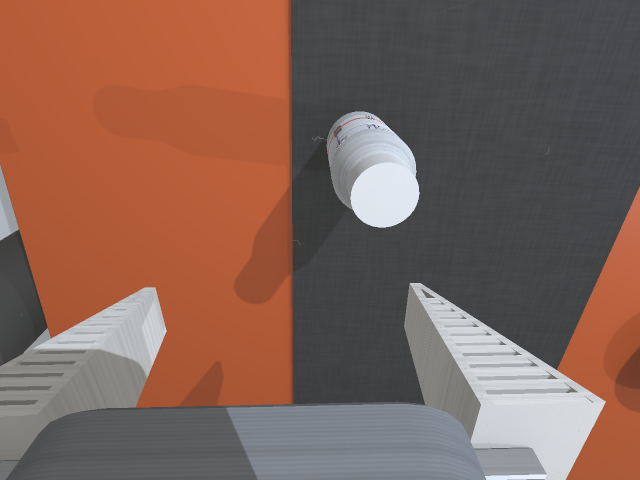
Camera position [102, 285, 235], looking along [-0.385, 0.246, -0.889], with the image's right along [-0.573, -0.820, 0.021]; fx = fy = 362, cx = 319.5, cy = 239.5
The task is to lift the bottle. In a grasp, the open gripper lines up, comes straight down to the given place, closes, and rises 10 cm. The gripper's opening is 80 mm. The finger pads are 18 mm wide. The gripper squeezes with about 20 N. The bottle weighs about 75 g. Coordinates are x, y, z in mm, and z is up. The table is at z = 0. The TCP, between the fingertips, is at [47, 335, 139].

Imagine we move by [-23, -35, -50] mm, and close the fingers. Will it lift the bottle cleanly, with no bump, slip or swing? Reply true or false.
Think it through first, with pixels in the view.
Open fingertips: [294, 235] and [471, 233]
Their height above the table: 89 mm
Way in: clear.
The fingers overlap it by 7 mm from their tips.
They meet a corner or a slope.
That's too steep for friction to hold.
Answer: false

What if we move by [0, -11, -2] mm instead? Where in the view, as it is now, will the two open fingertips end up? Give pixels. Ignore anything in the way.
[187, 290] and [435, 285]

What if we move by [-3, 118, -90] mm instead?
[83, 311] and [210, 308]

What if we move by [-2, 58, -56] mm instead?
[124, 296] and [283, 294]

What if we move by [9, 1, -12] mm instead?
[151, 273] and [383, 269]
